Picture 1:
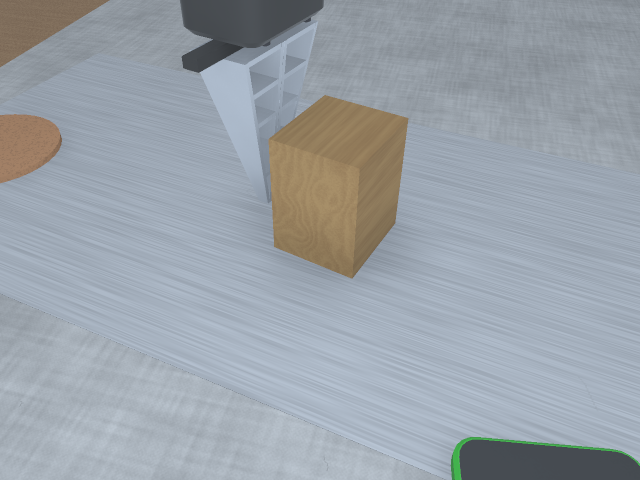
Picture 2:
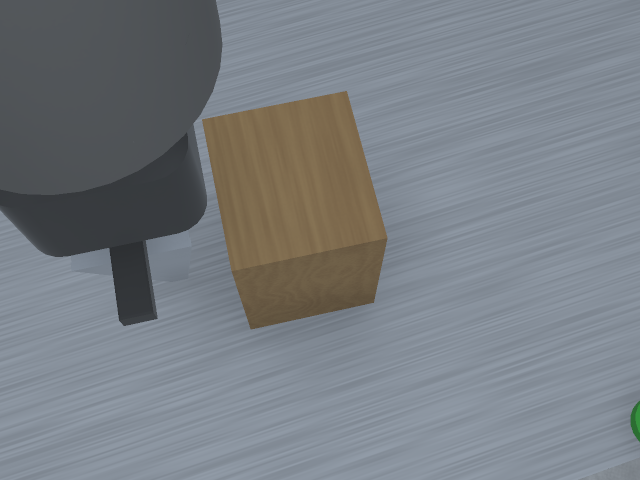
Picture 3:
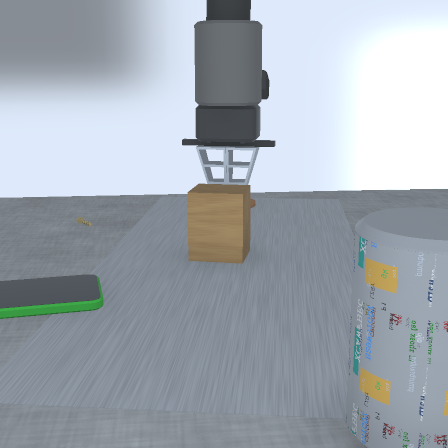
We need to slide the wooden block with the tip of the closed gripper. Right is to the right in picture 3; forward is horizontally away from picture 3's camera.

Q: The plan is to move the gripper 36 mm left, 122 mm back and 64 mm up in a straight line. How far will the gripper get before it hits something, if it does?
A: About 15 mm
